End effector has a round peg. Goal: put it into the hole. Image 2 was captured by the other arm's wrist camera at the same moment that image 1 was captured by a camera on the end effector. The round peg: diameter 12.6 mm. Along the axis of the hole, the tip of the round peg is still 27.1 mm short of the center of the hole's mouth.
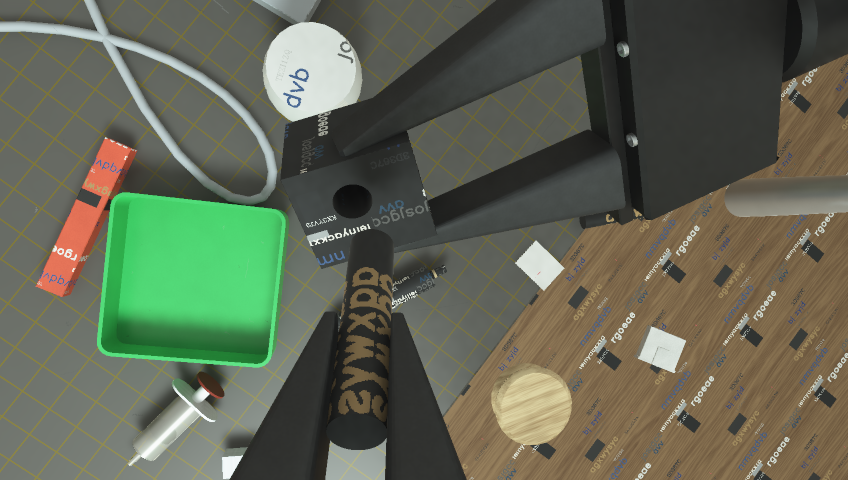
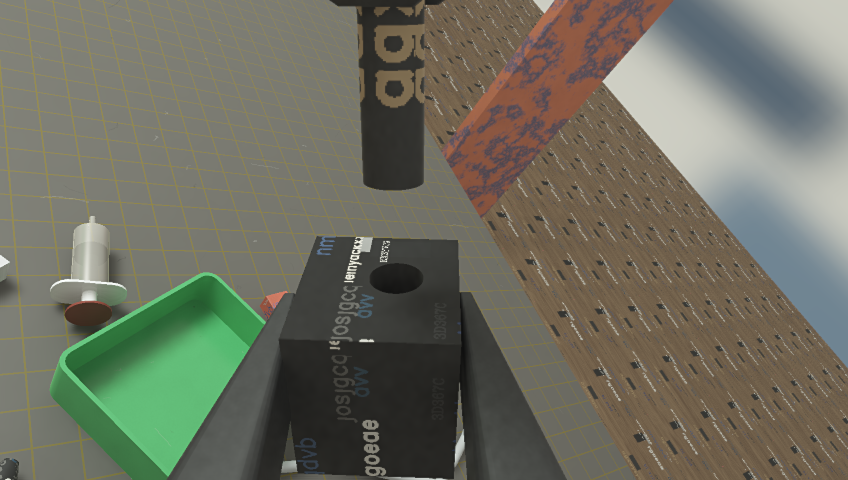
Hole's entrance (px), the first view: x=352, y=201
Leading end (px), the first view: x=372, y=246
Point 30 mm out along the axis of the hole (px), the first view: x=357, y=257
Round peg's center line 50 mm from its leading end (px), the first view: x=360, y=388
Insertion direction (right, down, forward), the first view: [-0.14, -0.57, 0.81]
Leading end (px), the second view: x=393, y=181
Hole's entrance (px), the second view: x=396, y=277
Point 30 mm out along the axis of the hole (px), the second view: x=394, y=159
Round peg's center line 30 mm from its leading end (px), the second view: x=391, y=27
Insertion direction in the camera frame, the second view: [-0.01, 0.86, 0.51]
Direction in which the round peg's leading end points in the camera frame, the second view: [0.00, 0.92, 0.39]
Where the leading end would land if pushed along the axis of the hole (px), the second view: x=395, y=288
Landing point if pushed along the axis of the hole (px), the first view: x=365, y=197
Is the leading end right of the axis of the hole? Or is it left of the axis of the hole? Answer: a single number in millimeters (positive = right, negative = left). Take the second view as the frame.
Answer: 0
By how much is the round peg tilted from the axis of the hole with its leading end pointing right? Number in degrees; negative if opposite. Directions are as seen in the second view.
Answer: 0.1
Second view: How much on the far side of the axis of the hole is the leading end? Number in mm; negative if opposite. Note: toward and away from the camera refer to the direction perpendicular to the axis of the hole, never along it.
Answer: -4
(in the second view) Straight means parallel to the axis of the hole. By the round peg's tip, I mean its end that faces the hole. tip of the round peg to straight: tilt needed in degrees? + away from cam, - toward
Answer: +7.8°
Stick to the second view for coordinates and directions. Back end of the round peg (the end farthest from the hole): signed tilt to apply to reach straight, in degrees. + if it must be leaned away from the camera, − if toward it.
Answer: -7.8°
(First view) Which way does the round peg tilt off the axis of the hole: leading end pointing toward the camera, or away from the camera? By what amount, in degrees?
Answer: Toward, 2.4 deg
